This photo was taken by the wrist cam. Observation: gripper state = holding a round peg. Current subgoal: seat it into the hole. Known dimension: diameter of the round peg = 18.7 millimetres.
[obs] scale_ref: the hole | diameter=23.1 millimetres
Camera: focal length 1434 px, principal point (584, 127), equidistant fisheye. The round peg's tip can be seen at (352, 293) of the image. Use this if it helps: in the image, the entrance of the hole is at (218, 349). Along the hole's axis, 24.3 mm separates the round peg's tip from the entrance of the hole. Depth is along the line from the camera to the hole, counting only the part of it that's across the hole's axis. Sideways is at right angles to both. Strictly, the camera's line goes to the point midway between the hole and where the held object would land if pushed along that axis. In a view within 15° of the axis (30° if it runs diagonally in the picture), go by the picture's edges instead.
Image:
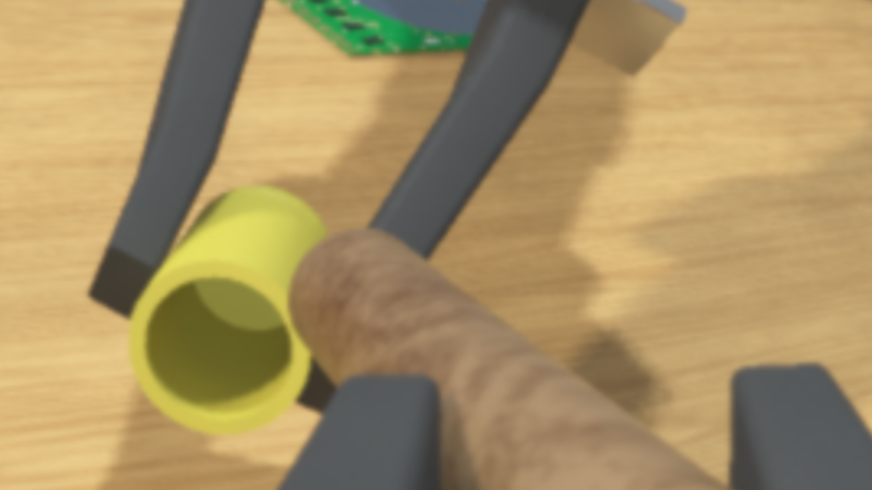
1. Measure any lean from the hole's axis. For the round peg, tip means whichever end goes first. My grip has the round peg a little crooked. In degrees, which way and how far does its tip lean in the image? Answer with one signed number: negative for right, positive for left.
18°

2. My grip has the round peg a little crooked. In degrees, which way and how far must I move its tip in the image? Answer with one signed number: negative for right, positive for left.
-18°
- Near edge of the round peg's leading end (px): (369, 241)
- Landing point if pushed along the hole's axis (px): (363, 244)

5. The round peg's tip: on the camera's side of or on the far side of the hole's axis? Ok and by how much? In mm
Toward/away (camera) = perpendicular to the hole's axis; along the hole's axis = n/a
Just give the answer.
Camera's side, 23.5 mm

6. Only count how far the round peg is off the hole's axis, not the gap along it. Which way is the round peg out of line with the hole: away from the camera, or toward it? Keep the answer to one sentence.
It is out of line toward the camera.

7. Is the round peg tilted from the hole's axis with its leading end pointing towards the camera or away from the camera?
Away
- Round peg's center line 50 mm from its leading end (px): (488, 424)
